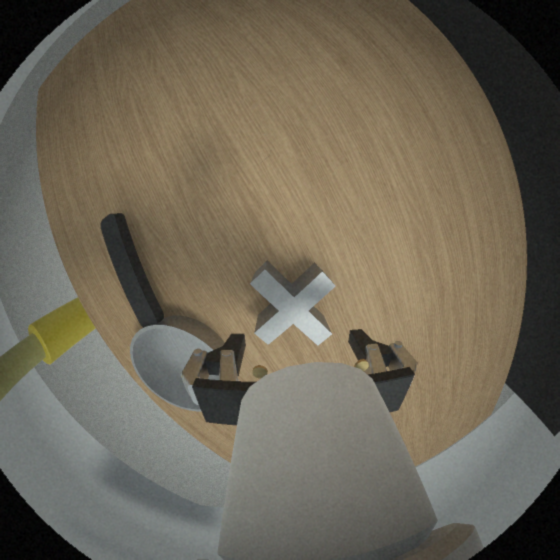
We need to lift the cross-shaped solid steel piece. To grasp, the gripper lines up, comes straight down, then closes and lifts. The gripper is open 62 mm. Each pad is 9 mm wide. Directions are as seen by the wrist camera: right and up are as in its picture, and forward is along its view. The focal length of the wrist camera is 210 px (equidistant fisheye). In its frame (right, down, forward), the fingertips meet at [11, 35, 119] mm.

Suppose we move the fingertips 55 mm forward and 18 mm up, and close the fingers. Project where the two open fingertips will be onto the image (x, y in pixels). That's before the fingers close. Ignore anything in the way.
[255, 301] and [329, 299]

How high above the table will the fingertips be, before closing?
10 mm

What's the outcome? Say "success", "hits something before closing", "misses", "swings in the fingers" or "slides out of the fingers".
success

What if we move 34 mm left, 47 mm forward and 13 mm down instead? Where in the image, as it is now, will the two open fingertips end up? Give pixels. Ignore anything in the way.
[215, 338] and [289, 338]

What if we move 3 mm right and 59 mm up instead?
[249, 238] and [353, 238]

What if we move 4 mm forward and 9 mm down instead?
[246, 352] and [346, 348]
